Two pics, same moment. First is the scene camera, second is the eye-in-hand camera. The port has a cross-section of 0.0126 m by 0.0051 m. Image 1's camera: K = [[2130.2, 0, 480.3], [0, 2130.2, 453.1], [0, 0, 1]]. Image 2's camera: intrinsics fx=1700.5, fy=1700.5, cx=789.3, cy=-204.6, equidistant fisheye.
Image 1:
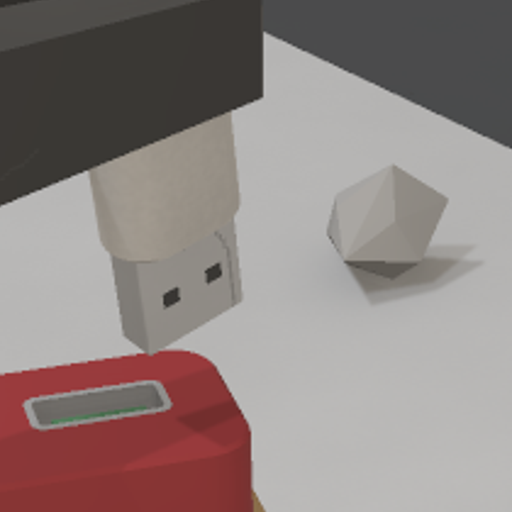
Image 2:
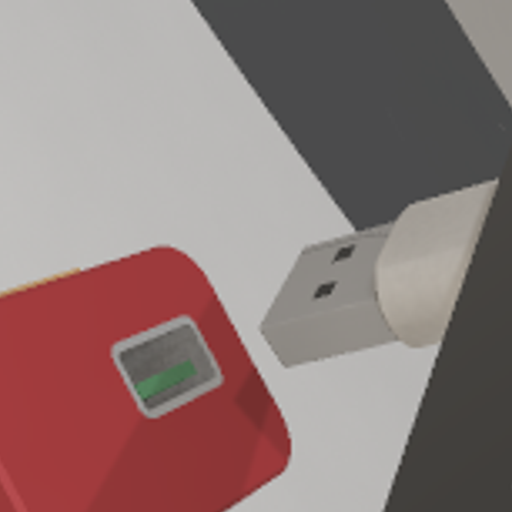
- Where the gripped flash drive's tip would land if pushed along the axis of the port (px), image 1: (187, 392)
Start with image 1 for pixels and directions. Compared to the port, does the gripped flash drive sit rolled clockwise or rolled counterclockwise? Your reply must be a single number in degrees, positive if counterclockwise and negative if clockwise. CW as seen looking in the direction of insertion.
24
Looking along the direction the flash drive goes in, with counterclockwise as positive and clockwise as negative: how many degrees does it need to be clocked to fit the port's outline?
-24°
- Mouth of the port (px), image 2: (168, 365)
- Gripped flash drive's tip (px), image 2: (293, 306)
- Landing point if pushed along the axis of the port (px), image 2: (220, 345)
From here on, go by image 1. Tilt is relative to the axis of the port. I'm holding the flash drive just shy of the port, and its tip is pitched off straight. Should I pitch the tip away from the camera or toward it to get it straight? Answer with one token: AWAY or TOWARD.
TOWARD
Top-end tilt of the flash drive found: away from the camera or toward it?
The top end is tilted 13° toward the camera.
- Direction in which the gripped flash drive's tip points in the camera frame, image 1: [0.01, 0.72, 0.69]
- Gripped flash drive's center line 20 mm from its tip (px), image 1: (162, 155)
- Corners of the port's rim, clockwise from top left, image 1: (29, 402), (153, 383), (165, 407), (39, 426)
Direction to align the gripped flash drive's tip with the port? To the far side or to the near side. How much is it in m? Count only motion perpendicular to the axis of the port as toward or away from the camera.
Near side, 0.0015 m
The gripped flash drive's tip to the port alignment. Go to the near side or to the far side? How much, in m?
Near side, 0.0015 m
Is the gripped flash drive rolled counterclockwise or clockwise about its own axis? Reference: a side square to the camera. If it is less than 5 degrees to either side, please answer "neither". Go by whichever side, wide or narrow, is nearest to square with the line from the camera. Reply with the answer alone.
Counterclockwise
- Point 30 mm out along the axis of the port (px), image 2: (461, 207)
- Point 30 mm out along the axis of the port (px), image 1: (77, 125)
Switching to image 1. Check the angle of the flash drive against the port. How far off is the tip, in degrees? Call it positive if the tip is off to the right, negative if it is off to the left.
+4°
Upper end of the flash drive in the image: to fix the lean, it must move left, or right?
right
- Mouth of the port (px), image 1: (97, 404)
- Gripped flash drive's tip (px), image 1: (183, 319)
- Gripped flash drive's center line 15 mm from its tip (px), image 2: (441, 267)
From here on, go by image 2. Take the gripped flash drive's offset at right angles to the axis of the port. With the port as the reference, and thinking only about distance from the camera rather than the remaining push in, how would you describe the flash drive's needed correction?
Closer to the camera
